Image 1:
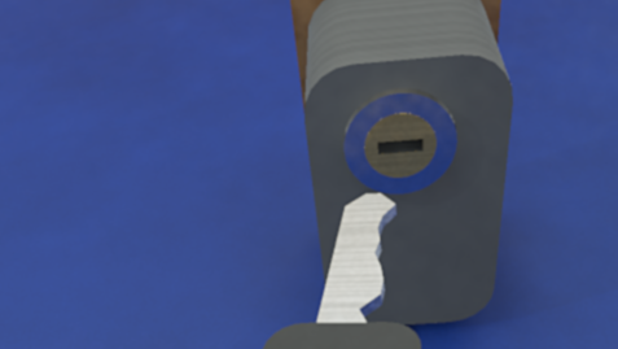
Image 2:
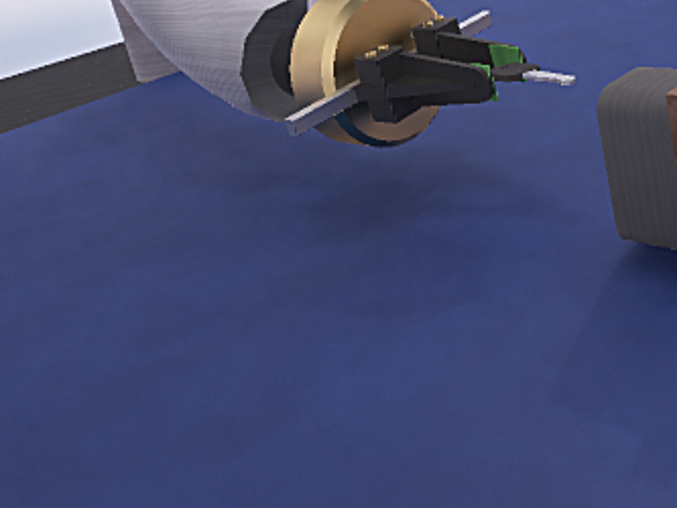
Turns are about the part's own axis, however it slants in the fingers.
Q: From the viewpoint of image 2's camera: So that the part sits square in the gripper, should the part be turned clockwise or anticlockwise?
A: anticlockwise
